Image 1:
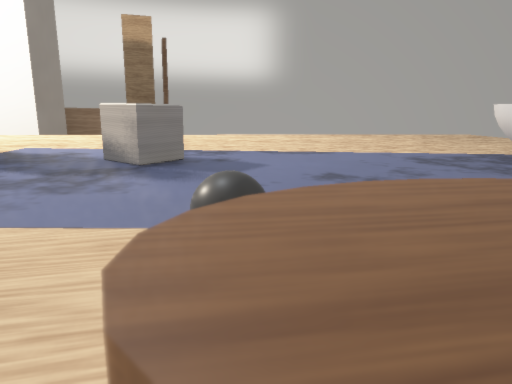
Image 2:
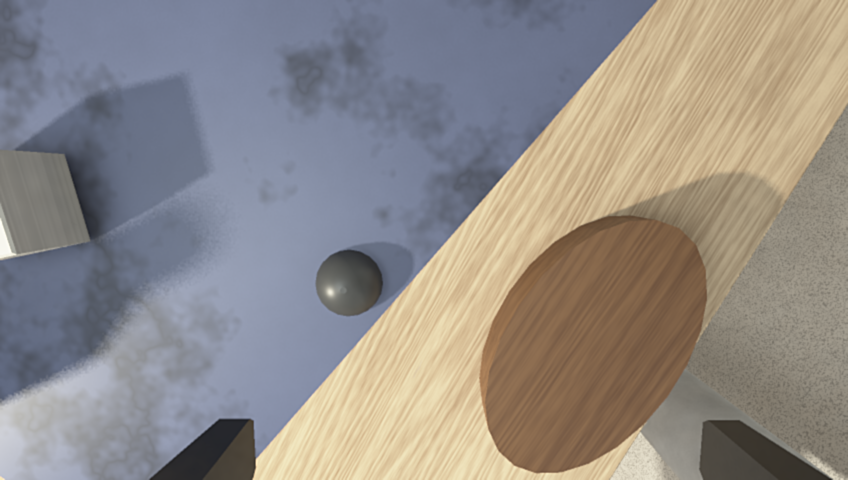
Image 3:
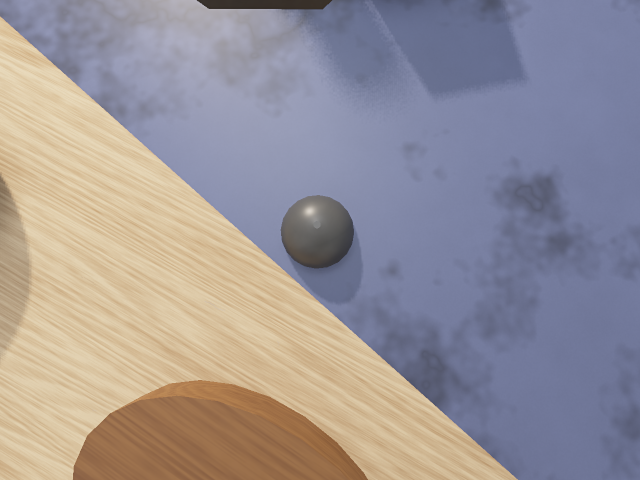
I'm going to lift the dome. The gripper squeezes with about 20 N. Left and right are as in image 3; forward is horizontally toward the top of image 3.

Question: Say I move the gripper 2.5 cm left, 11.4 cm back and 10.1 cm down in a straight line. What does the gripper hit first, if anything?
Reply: Nothing
